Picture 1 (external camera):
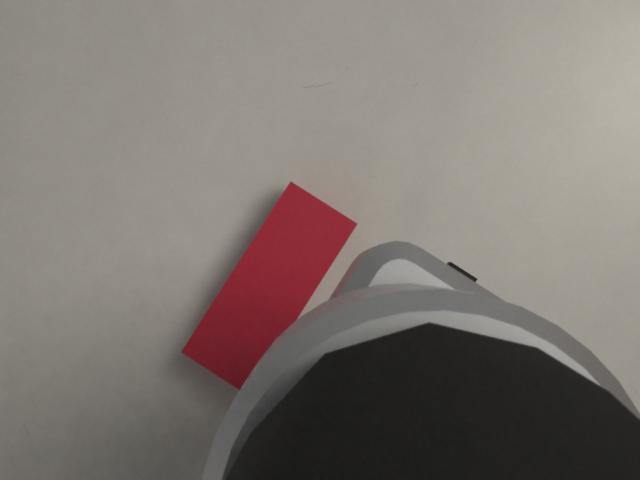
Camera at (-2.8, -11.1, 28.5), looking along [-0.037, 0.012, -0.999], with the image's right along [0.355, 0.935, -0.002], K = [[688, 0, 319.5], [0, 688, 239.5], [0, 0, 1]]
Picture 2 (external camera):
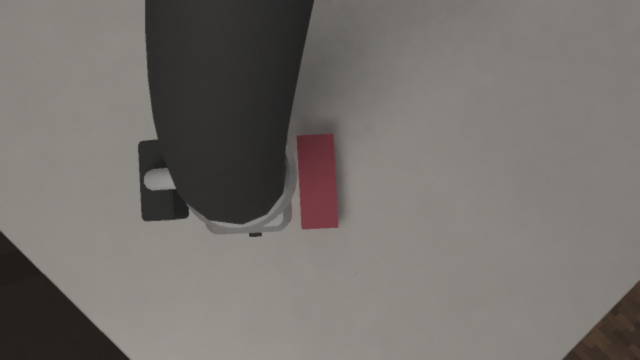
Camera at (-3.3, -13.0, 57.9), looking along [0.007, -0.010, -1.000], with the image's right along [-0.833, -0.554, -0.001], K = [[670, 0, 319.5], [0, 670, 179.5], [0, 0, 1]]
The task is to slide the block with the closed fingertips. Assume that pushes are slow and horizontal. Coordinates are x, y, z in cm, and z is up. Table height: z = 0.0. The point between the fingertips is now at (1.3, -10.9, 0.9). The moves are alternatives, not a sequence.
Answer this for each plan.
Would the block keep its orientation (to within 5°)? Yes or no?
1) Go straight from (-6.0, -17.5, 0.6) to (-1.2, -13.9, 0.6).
No
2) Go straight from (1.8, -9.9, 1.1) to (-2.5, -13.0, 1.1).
Yes
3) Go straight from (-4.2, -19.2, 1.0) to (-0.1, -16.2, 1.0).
No
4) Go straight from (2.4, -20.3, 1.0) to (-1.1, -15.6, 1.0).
Yes
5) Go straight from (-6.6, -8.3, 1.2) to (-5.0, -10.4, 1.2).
Yes
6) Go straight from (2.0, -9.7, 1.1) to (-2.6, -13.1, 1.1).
Yes
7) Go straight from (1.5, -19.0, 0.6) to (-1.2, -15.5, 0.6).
Yes
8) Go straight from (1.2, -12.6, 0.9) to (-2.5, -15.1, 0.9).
No
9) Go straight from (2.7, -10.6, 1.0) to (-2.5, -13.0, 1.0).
Yes
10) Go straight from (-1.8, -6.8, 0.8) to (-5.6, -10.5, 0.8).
No
